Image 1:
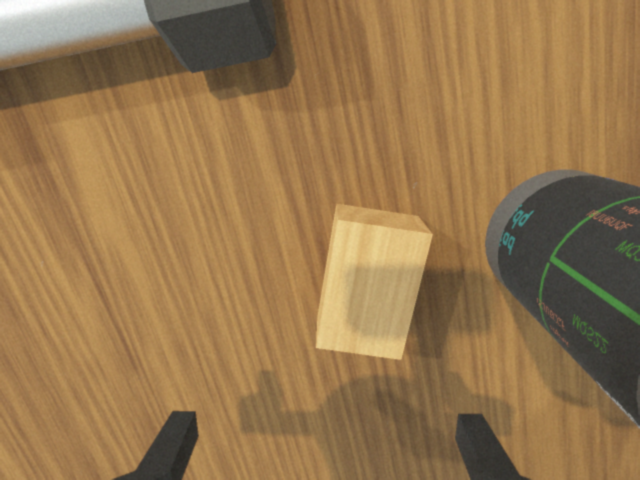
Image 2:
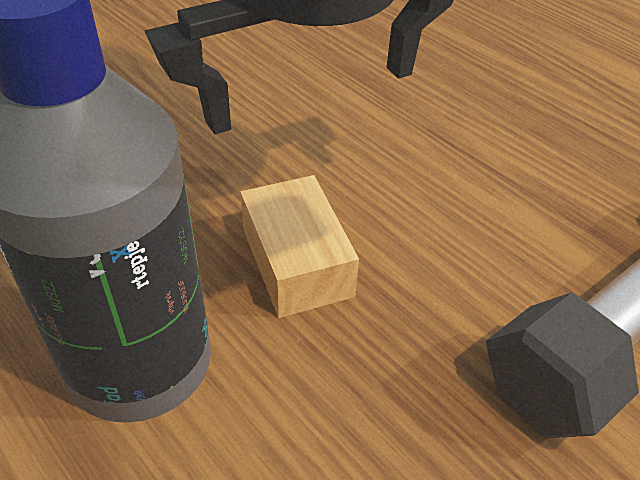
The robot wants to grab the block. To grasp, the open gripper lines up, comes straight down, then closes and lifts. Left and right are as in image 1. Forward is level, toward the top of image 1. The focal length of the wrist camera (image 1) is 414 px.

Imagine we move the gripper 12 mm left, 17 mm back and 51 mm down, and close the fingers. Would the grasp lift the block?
No.

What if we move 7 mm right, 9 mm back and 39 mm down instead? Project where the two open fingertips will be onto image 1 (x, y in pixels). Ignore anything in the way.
(245, 370) and (443, 371)

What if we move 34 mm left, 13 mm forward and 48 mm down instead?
(146, 311) and (340, 312)

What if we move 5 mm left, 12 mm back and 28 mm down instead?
(208, 395) and (417, 397)

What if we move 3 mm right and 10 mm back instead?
(211, 449) and (464, 452)

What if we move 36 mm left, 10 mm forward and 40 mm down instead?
(133, 327) and (334, 328)

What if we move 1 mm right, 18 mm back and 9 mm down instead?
(214, 447) and (446, 450)

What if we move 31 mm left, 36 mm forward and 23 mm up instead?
(16, 366) and (362, 369)

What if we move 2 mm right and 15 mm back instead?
(207, 462) and (456, 465)
